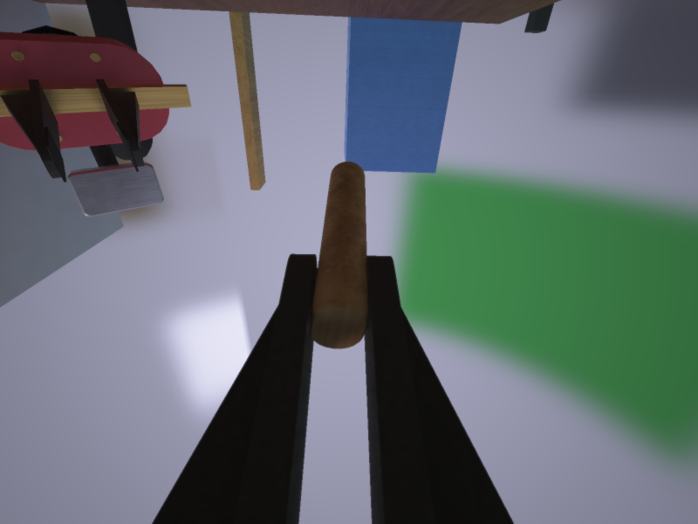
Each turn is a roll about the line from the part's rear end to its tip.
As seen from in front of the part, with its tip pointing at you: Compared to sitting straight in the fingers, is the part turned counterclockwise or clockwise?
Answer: counterclockwise
